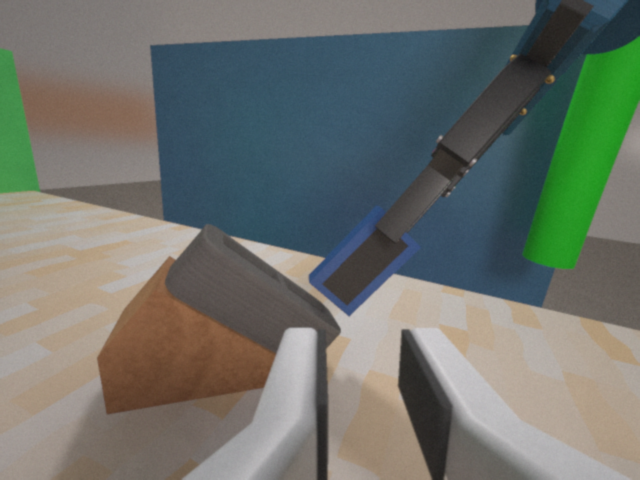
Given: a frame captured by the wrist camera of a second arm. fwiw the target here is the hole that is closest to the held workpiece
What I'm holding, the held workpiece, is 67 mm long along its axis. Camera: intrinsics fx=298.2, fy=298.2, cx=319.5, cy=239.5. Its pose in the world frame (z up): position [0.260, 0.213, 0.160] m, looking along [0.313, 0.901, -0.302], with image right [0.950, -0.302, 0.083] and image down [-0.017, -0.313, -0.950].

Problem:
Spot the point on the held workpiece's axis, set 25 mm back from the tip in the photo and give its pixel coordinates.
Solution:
(353, 270)
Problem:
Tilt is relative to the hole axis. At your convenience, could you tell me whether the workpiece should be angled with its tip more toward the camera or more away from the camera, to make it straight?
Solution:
Toward
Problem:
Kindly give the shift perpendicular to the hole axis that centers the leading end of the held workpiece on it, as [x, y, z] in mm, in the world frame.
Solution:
[-8.5, 0.1, 6.8]
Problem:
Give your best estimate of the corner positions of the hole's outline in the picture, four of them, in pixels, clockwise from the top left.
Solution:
(281, 275), (325, 306), (333, 320), (287, 288)
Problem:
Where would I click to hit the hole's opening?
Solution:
(307, 298)
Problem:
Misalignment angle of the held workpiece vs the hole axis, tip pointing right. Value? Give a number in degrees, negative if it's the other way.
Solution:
-3
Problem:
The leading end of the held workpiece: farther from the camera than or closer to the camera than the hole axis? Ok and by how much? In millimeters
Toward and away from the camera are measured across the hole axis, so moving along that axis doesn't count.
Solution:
Unclear from this view: probably between 3.0 mm farther and 16.0 mm farther. I'd look again from closer, or from another side.
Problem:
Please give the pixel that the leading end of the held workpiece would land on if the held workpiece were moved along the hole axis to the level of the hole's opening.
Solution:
(319, 306)
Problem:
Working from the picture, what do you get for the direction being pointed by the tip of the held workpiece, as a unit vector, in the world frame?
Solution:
[-0.62, 0.11, -0.78]
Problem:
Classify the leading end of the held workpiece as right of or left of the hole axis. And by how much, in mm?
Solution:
9.2 mm right
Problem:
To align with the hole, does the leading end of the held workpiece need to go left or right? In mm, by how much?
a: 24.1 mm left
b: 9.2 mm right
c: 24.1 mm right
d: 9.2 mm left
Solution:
d
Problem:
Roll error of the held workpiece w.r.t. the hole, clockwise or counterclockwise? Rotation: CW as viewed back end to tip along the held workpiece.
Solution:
clockwise
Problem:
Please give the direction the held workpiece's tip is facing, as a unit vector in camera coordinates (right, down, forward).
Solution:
[-0.69, 0.71, 0.14]
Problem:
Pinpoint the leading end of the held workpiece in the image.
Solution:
(328, 295)
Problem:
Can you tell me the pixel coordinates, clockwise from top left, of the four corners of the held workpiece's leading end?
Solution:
(308, 275), (346, 307), (349, 317), (308, 282)
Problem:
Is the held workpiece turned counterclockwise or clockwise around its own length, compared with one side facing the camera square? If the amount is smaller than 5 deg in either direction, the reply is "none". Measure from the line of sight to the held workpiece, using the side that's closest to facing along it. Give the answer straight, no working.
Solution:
counterclockwise
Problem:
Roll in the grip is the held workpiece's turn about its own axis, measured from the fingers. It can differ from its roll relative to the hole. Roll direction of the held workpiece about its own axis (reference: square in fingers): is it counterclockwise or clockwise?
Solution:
counterclockwise
